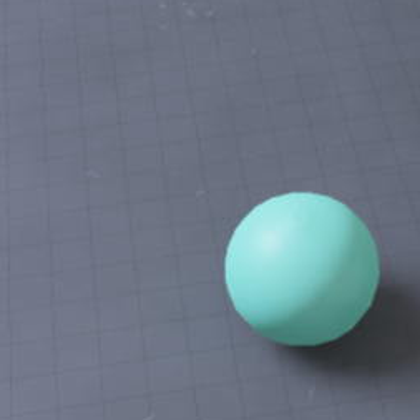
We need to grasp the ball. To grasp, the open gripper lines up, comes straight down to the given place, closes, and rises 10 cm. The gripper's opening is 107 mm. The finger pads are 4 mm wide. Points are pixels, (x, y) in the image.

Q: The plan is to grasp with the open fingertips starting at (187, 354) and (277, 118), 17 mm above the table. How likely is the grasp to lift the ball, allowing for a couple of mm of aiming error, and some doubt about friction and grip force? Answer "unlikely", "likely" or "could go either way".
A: unlikely
